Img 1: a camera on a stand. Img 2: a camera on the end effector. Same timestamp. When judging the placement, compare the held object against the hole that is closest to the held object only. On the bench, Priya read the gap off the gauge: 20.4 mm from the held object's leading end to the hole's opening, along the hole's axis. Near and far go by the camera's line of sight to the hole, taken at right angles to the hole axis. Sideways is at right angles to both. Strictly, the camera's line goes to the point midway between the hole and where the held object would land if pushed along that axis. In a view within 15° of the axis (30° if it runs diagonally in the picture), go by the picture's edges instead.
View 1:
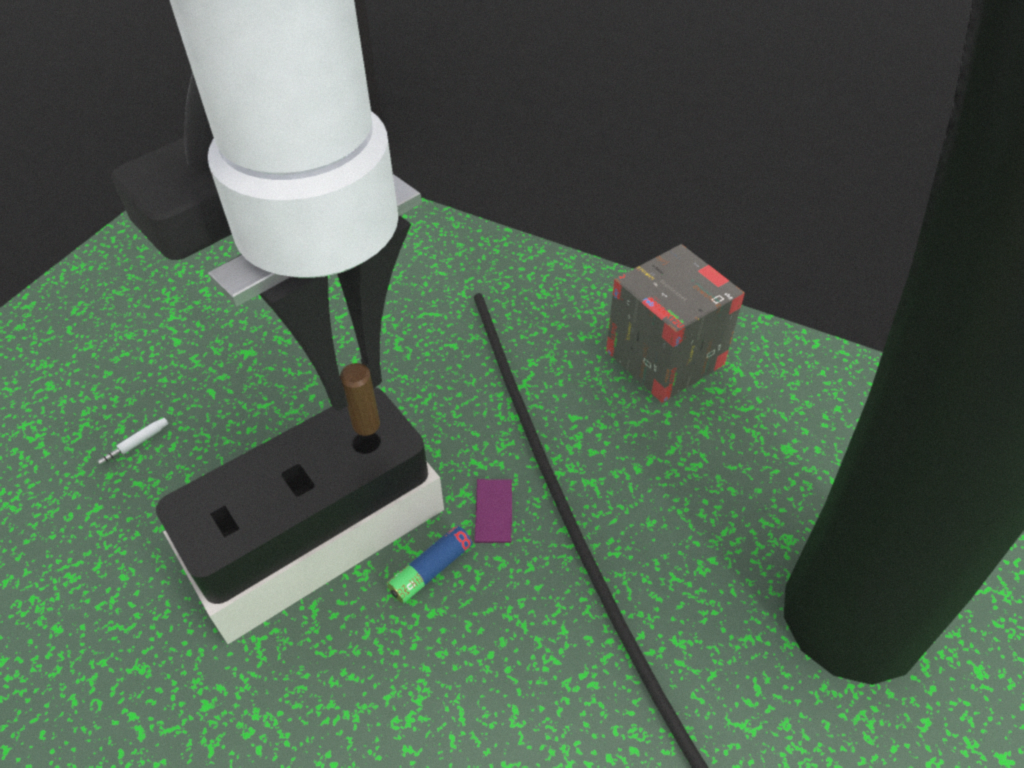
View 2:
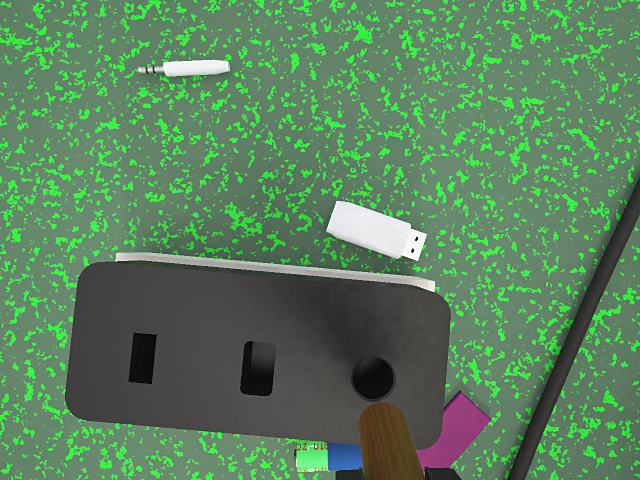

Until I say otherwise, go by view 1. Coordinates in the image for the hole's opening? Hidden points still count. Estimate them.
[366, 441]
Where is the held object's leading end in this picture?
[366, 425]
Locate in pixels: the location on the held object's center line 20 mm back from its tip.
[361, 404]
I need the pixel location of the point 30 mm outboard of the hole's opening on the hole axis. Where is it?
[357, 406]
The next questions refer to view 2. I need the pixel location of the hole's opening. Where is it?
[373, 378]
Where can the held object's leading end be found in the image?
[381, 422]
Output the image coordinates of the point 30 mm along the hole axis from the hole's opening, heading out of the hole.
[389, 415]
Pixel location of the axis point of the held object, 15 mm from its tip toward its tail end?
[388, 453]
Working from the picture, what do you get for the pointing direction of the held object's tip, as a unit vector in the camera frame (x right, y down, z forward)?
[0.04, -0.07, 1.00]
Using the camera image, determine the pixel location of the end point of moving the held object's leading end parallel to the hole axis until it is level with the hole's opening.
[372, 396]
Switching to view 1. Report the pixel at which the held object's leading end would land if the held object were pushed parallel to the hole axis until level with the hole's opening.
[372, 449]
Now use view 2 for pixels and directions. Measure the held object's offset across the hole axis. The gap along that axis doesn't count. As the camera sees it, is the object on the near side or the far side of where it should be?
the far side
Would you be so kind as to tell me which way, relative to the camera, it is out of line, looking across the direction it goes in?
Away from the camera
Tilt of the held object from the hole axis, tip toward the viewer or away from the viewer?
Toward
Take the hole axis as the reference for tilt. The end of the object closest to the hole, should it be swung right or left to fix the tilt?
It should be swung left.
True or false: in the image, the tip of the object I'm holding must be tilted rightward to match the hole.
False
